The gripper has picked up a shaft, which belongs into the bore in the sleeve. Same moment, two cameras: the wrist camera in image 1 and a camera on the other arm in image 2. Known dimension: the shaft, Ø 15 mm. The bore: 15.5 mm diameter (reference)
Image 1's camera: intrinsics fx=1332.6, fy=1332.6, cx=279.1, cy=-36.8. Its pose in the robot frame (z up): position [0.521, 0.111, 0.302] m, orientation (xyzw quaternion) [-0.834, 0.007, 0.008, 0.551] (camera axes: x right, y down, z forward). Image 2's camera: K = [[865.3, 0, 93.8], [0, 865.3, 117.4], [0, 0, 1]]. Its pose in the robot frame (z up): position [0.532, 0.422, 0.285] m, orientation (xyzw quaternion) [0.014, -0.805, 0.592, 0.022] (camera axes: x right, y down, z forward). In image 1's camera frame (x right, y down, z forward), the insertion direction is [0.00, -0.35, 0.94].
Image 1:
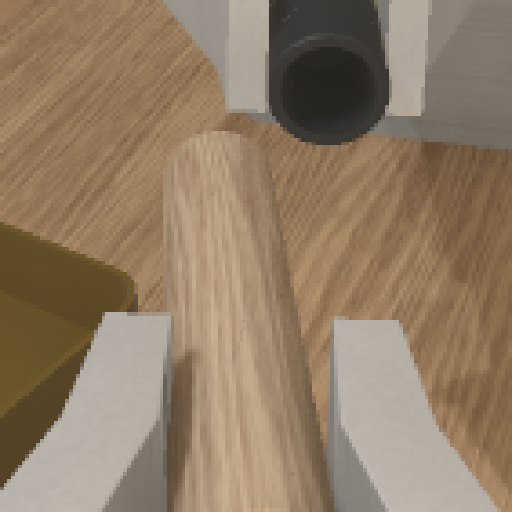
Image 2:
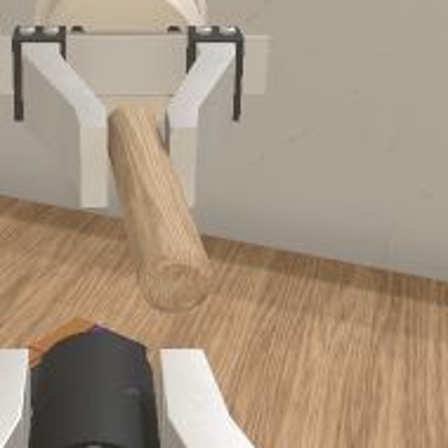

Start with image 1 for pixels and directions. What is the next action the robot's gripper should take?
Tilt the shaft's rear end 5 degrees to the left and 3 degrees away from the viewer, pivoting on its tip. Move the shaft 17 mm to the right and 1 mm away from the viewer. Then push it straight in.
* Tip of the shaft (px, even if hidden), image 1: [217, 174]
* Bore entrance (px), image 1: [328, 91]
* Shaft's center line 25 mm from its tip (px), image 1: [226, 267]
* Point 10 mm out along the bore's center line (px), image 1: [331, 120]
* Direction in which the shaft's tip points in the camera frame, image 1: [-0.09, -0.29, 0.95]
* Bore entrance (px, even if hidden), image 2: [94, 380]
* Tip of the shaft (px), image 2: [178, 287]
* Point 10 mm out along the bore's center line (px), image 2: [94, 344]
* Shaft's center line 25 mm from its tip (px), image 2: [158, 223]
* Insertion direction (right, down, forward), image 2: [0.00, 0.34, -0.94]
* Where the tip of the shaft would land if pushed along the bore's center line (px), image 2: [193, 377]
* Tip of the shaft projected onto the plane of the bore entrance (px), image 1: [224, 85]
